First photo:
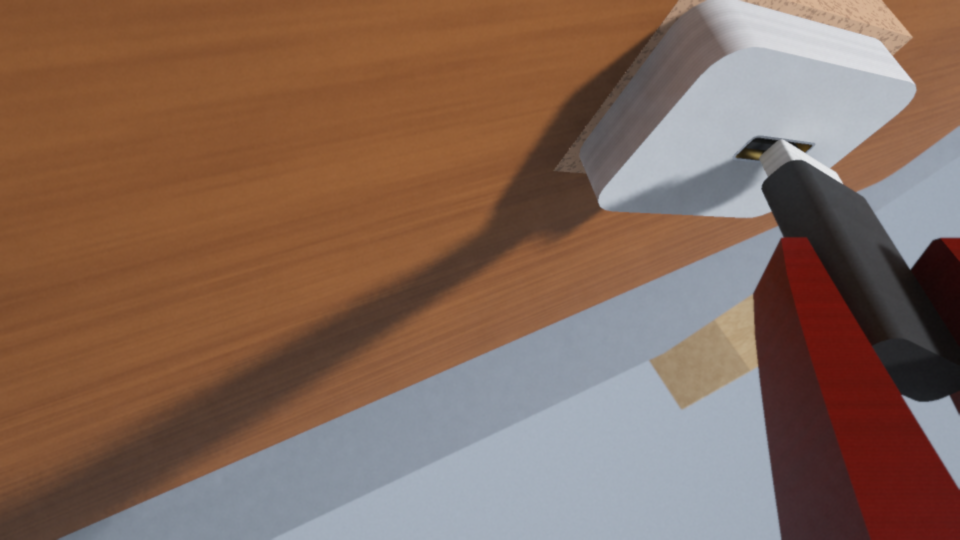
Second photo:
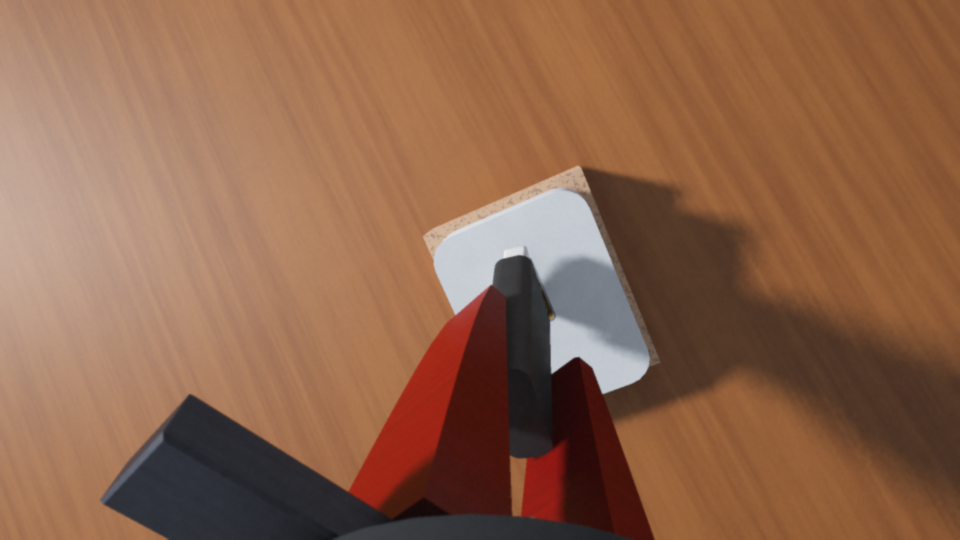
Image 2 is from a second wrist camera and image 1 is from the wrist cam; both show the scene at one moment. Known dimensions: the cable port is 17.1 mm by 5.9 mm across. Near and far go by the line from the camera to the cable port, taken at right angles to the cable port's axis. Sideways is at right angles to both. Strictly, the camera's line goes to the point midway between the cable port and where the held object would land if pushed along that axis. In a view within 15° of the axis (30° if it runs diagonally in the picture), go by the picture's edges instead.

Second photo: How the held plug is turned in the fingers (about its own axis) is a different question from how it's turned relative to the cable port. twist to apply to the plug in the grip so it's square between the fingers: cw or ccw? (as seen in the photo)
ccw

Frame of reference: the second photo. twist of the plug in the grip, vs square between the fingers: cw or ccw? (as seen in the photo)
cw

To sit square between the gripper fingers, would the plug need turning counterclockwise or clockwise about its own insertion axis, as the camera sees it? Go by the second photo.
Counterclockwise

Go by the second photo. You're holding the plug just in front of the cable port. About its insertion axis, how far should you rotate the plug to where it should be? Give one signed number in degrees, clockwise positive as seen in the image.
-9°

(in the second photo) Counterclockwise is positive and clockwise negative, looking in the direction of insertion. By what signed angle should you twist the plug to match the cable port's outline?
+9°

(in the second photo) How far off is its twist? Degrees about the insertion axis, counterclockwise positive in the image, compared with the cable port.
-9

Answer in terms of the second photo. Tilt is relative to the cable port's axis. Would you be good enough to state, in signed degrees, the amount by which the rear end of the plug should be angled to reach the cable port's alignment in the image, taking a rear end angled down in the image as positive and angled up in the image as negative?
-20°

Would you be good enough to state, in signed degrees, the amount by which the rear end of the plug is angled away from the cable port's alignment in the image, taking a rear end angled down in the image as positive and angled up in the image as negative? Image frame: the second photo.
+20°

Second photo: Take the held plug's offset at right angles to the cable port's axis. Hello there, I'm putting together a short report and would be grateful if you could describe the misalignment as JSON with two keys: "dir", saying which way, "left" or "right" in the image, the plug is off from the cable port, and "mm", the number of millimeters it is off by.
{"dir": "left", "mm": 1.8}

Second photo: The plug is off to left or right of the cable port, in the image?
Left

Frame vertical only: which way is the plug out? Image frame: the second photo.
Toward the top

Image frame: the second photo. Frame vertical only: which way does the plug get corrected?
Toward the bottom
